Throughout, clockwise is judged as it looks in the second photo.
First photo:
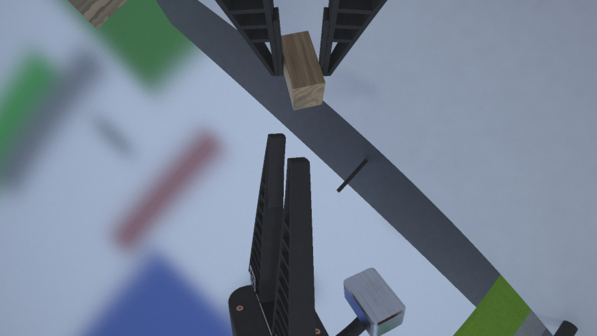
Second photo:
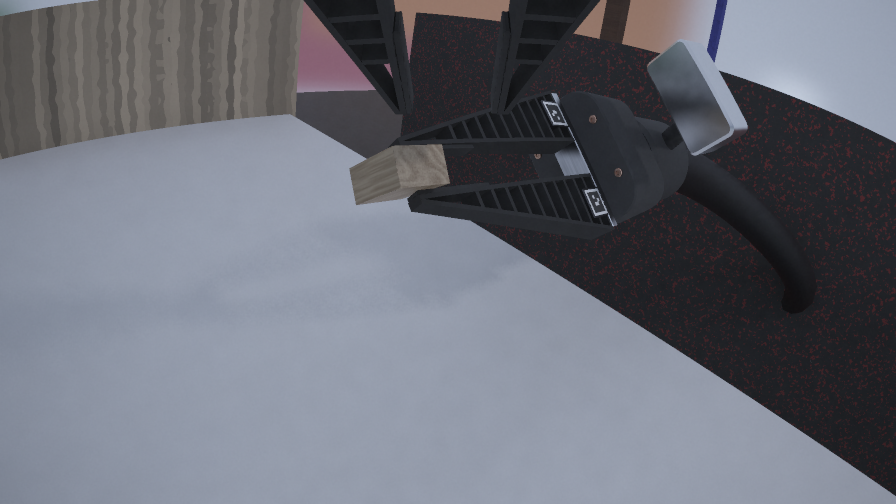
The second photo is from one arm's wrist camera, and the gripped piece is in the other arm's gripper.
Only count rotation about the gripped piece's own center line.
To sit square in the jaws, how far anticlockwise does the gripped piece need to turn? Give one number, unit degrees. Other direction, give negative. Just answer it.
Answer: 14
